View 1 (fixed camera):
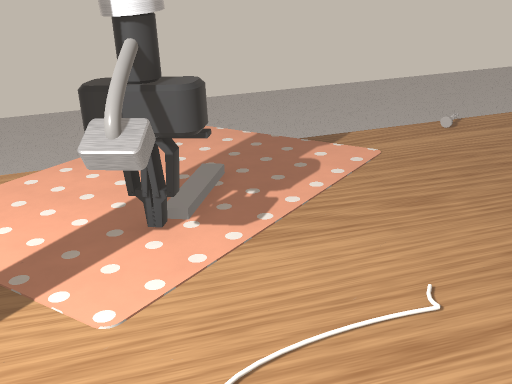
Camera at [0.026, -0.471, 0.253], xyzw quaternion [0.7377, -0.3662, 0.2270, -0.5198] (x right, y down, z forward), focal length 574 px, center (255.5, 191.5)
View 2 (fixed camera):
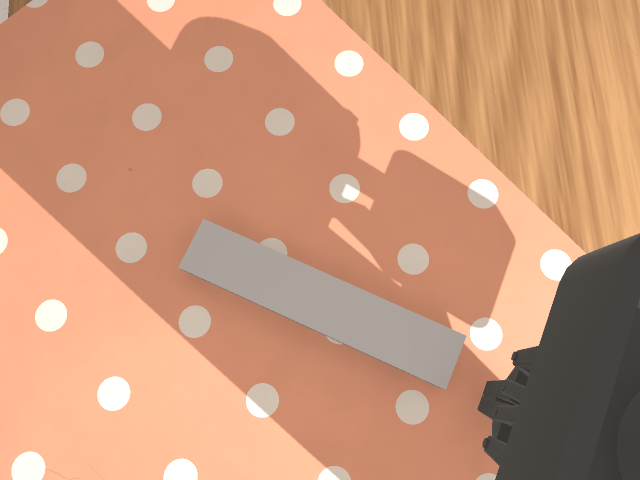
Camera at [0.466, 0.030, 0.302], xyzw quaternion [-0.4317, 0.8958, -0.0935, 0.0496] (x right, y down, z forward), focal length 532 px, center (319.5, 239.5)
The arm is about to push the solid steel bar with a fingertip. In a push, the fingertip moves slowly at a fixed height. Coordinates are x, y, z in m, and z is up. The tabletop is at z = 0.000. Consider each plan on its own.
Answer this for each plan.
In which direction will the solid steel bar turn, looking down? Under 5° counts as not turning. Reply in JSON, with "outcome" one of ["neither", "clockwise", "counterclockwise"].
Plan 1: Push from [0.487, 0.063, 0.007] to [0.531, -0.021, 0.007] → {"outcome": "clockwise"}
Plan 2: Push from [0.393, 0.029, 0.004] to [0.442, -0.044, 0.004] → {"outcome": "counterclockwise"}
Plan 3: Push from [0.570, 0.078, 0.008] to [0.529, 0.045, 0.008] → {"outcome": "neither"}
